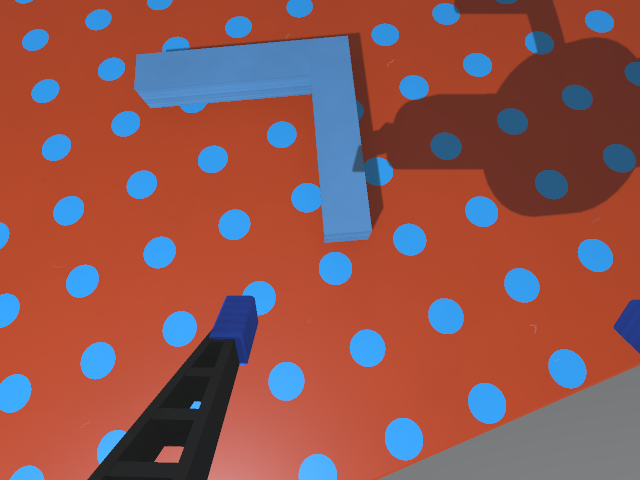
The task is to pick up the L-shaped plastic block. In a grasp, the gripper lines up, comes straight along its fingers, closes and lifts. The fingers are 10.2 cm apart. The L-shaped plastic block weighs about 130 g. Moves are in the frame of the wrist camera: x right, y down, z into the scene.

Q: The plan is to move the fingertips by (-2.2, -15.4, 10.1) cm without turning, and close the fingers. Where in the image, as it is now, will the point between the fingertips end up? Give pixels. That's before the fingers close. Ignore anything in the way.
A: (337, 18)

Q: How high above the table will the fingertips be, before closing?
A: 4.5 cm

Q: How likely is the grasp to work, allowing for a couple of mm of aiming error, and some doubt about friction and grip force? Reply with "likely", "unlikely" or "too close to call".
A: unlikely
